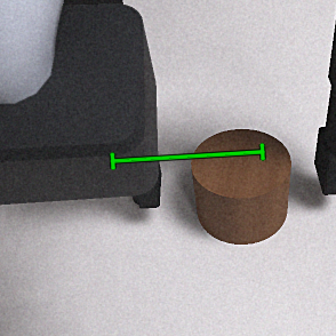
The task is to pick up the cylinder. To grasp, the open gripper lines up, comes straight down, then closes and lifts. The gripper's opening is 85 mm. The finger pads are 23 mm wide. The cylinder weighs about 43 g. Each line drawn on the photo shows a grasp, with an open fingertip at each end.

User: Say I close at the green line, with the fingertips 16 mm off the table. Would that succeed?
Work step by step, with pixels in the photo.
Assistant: Open fingertips: [112, 161] and [262, 151]
Way in: a finger hits the cylinder at [267, 140].
Answer: No.
